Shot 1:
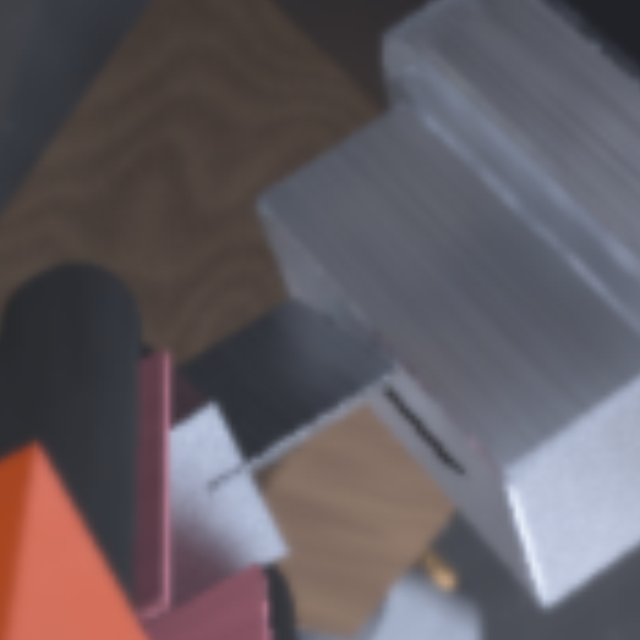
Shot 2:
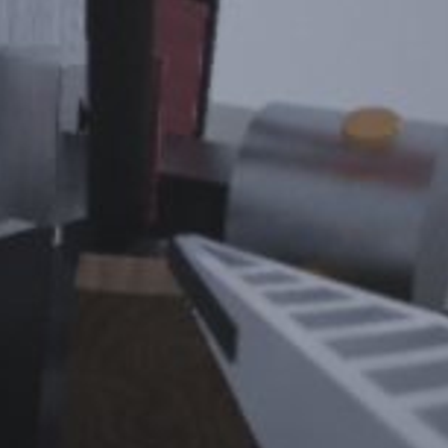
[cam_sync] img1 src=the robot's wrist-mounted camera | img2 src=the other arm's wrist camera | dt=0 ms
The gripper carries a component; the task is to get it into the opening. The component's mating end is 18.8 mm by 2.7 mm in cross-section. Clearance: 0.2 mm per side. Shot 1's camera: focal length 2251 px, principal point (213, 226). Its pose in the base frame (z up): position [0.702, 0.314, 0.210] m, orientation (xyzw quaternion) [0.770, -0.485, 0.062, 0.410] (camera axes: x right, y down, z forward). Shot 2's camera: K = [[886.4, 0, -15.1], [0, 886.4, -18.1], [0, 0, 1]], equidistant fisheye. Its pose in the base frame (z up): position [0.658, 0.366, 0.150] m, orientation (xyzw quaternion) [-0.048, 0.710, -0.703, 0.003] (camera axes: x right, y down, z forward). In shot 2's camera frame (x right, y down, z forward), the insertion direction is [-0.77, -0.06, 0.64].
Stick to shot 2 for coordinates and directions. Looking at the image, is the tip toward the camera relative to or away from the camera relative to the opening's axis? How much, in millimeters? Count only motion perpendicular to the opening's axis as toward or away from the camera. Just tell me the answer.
Toward, 1 mm
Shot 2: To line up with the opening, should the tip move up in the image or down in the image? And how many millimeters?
Up, 5 mm
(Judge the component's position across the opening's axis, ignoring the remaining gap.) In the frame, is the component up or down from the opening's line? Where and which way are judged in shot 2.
It's down from the line in the frame.
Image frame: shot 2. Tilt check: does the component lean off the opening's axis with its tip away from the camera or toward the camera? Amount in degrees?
Away, 3°
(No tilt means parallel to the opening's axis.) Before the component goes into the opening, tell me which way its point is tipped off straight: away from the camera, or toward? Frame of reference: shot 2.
Away
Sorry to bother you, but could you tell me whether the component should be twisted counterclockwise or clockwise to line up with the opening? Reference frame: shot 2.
Clockwise
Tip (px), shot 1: (350, 344)
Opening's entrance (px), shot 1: (394, 398)
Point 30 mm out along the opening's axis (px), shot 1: (44, 636)
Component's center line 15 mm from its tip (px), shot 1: (175, 453)
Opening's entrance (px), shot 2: (80, 143)
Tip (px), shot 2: (73, 166)
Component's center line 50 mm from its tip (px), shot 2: (307, 216)
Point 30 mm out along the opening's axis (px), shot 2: (215, 168)
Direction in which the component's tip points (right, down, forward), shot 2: [-0.73, -0.06, 0.68]
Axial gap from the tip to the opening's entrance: 0 mm
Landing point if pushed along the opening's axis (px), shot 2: (71, 166)
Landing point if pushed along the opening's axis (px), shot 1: (354, 342)
